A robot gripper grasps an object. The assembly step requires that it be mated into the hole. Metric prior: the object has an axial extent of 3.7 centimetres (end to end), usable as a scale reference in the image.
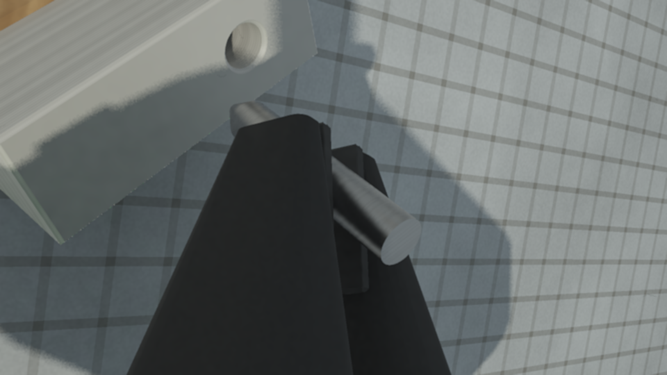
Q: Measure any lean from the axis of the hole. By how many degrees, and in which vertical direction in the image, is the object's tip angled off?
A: 6° up
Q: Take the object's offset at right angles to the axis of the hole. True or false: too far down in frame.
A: True
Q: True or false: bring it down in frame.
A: False
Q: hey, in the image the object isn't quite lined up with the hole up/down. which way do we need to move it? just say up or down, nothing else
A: up
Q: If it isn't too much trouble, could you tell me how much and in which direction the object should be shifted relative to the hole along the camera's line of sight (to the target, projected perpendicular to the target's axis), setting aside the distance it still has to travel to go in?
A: 2.5 mm away from the camera
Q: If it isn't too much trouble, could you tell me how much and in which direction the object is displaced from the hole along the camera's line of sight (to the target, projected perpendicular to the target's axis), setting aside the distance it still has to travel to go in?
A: 2.5 mm toward the camera
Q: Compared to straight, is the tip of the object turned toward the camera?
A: No
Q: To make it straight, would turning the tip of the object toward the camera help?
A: Yes
